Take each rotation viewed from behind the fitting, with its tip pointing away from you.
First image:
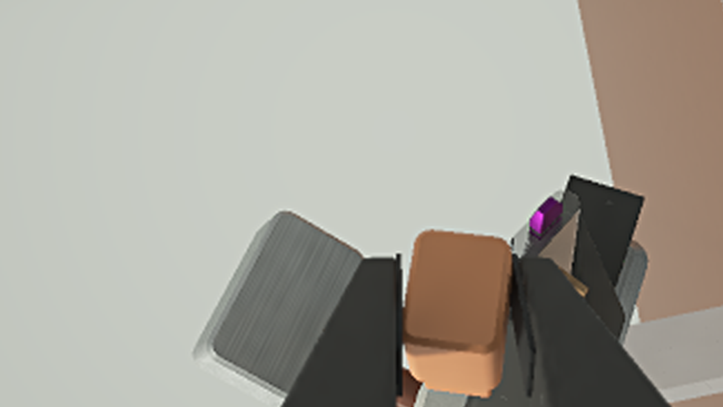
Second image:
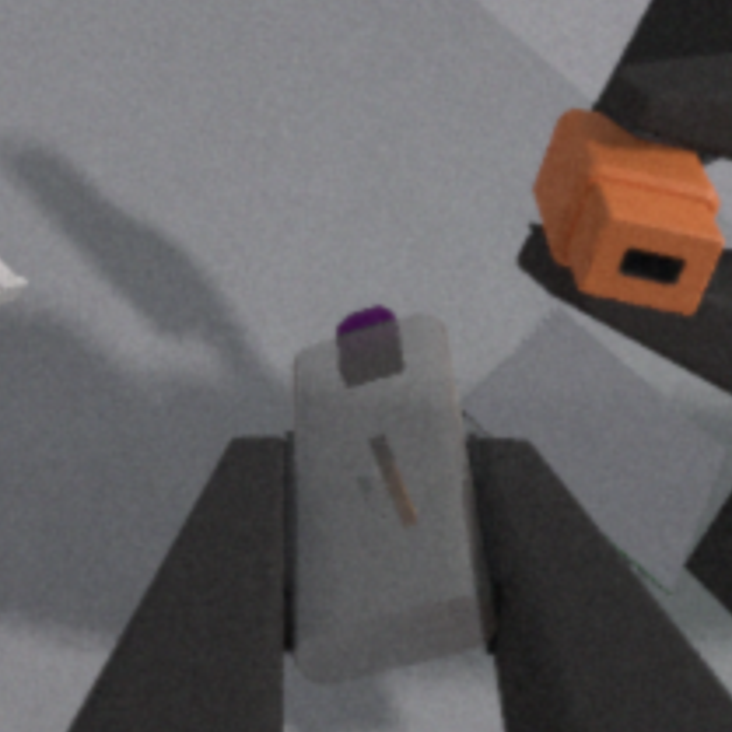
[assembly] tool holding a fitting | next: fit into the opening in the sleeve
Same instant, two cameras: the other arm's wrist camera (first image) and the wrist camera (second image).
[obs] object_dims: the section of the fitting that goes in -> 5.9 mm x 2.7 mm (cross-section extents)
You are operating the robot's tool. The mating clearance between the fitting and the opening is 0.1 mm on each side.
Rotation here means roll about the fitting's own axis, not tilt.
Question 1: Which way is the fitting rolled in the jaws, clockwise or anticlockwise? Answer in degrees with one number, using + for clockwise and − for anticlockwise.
-20
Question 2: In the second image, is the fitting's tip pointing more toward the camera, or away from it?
away
